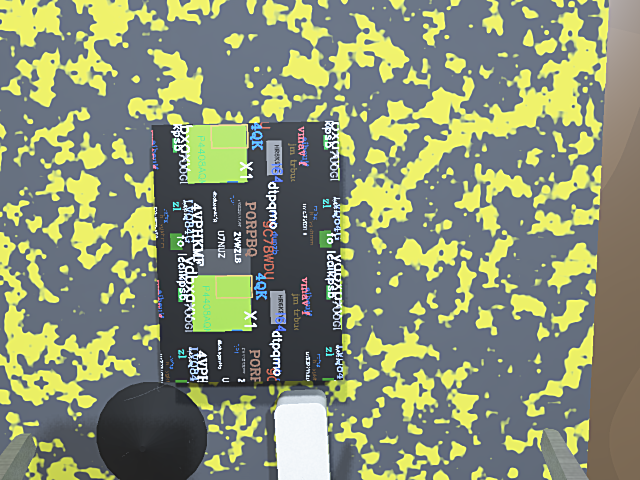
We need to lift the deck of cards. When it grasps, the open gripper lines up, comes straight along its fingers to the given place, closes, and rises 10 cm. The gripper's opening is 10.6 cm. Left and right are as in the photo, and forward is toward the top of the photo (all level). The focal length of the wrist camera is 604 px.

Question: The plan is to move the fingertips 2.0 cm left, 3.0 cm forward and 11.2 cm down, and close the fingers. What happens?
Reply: It's held firmly, and lifts cleanly.

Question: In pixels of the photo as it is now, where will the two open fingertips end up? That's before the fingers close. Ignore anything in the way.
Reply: (120, 251) and (391, 247)

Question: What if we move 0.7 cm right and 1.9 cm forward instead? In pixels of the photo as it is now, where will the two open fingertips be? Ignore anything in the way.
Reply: (62, 352) and (577, 347)

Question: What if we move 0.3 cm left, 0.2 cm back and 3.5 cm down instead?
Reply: (87, 393) and (483, 389)
